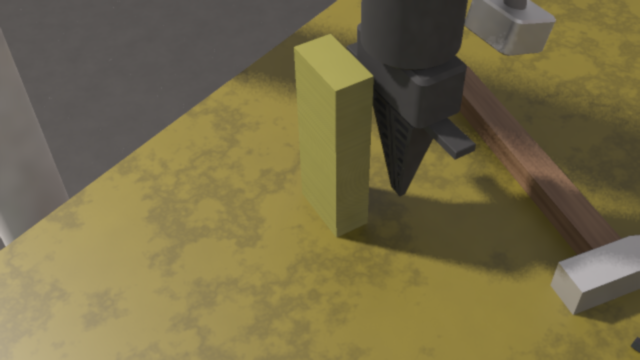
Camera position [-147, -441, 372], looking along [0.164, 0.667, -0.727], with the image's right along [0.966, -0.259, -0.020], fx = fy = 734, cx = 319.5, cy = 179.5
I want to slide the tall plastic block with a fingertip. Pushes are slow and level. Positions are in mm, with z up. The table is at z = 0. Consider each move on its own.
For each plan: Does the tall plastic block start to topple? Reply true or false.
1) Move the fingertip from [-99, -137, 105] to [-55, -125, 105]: true
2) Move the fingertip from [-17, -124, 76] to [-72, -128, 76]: true
